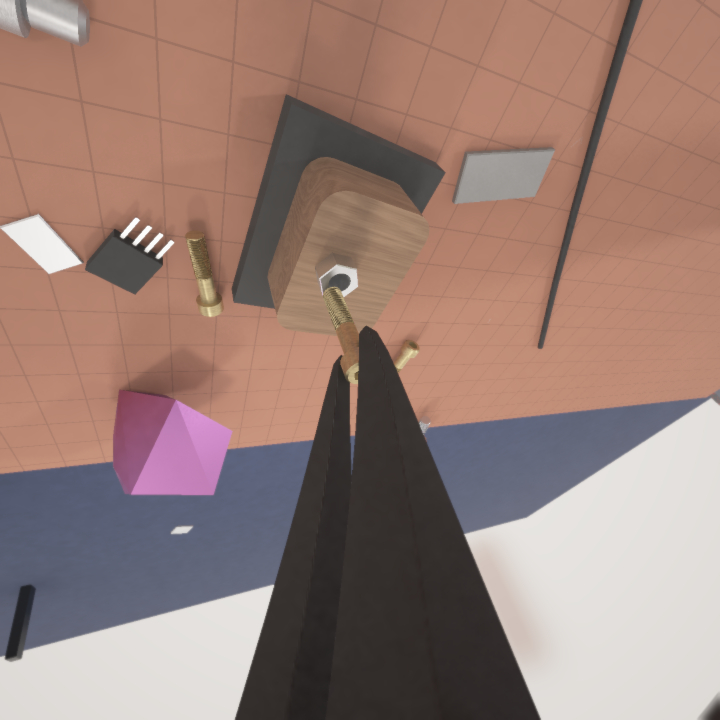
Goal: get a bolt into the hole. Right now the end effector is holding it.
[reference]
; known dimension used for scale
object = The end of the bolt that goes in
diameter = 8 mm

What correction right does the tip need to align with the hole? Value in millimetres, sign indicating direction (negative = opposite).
4.6

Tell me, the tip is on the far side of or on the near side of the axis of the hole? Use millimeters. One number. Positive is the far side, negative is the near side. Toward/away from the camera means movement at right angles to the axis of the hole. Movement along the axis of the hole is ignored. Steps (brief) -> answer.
Tip at (331, 293), hole at (339, 282)
Gap along the axis ≈ 1.7 mm
Pushed straight in, it lands at (330, 291)
Its miss has a component of 4.4 px to the far side
Scale that way ≈ 1.88 px/mm
Offset = 4.4 / 1.88 = 2.3 mm
=> 2.3

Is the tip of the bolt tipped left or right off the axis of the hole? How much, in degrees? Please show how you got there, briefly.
Tip at (331, 293)
30 mm back along its center line: (352, 346)
If it were straight, that would be at (352, 346)
The difference has a component of 0.0 px left
At about 2.78 px/mm, that's 0.0 / 2.78 = 0.0 mm
Its tail end leans asin(0.0 / 30) = 0° that way
=> 0°

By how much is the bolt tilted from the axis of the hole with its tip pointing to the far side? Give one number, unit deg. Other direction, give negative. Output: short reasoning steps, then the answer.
Tip at (331, 293)
30 mm back along its center line: (352, 346)
If it were straight, that would be at (352, 346)
The difference has a component of 0.0 px to the near side
At about 1.77 px/mm, that's 0.0 / 1.77 = 0.0 mm
Its tail end leans asin(0.0 / 30) = 0° that way
=> 0
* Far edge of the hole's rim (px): (342, 291)
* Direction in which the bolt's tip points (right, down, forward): [-0.29, -0.74, 0.60]
